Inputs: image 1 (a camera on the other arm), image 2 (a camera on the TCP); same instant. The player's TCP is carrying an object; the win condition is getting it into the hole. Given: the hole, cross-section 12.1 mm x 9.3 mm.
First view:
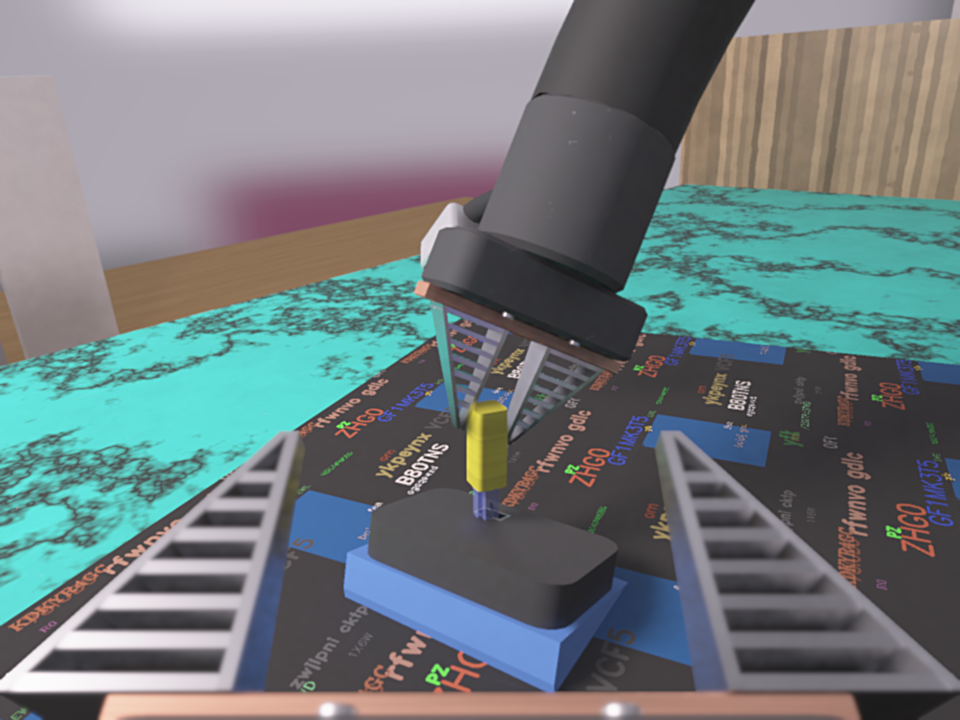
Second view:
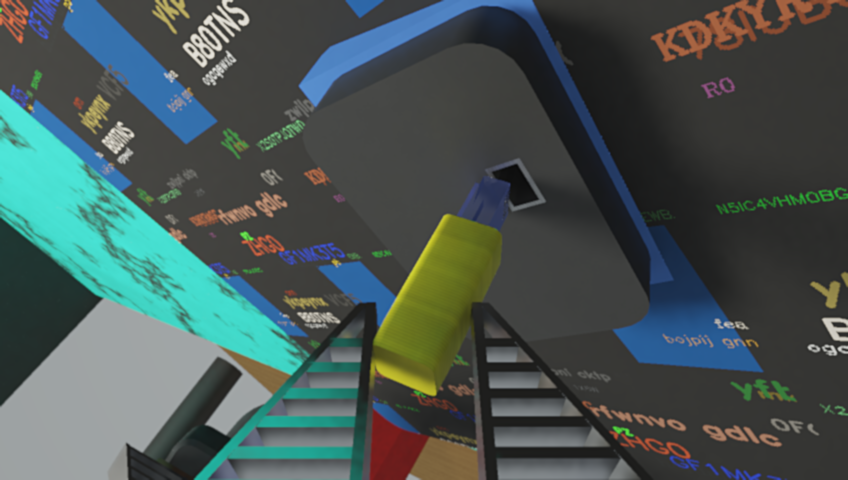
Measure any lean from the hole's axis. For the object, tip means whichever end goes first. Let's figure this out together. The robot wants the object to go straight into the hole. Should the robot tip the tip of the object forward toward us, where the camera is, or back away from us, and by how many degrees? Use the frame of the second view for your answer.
Back away from us, 8 degrees.
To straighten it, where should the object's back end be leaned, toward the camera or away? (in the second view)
It should be leaned toward the camera.
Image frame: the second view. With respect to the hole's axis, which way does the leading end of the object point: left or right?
right
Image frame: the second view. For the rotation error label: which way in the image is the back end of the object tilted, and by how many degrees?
Left, 9°
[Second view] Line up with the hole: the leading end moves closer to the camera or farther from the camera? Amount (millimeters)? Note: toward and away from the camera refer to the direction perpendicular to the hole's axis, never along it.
3.3 mm closer
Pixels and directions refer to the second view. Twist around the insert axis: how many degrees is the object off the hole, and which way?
32°, clockwise
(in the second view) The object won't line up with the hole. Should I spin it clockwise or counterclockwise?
Spin it 32° counterclockwise.
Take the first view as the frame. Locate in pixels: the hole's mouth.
(492, 513)
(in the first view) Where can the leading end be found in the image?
(486, 513)
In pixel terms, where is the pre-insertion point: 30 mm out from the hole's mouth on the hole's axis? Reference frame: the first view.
(500, 450)
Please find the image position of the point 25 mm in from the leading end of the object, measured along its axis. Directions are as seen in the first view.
(486, 463)
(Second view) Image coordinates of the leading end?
(496, 194)
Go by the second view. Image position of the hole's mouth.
(515, 185)
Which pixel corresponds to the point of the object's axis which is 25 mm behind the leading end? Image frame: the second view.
(456, 271)
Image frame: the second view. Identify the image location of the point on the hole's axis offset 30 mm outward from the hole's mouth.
(492, 277)
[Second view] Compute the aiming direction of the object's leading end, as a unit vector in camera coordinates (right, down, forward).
[0.43, -0.73, 0.53]
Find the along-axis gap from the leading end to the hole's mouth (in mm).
1.3
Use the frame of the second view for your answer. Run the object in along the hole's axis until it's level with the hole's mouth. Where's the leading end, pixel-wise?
(497, 191)
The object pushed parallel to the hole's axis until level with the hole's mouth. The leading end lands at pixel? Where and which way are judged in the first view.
(486, 516)
